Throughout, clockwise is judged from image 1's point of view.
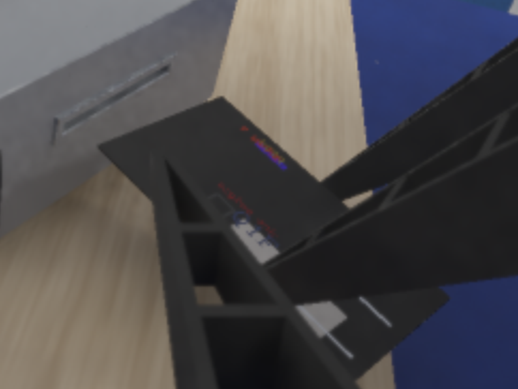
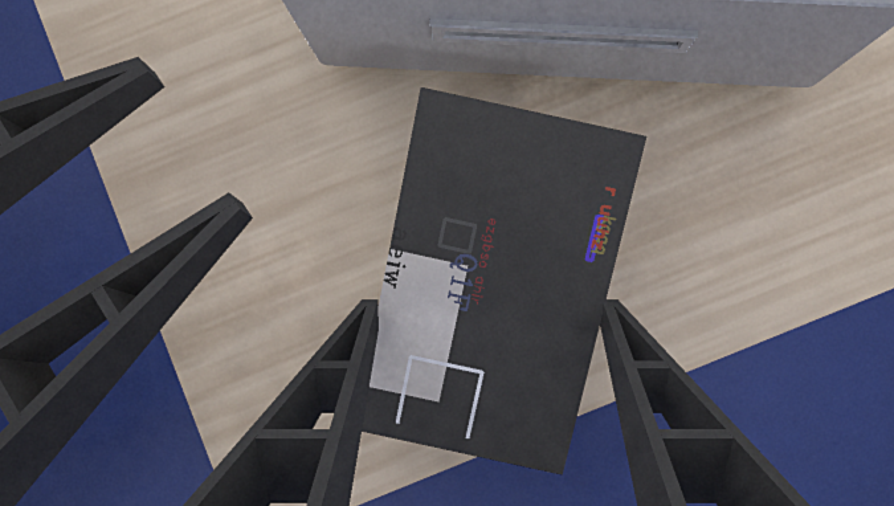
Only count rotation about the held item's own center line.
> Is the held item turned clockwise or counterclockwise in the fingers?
Counterclockwise
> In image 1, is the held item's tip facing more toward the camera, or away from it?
Away
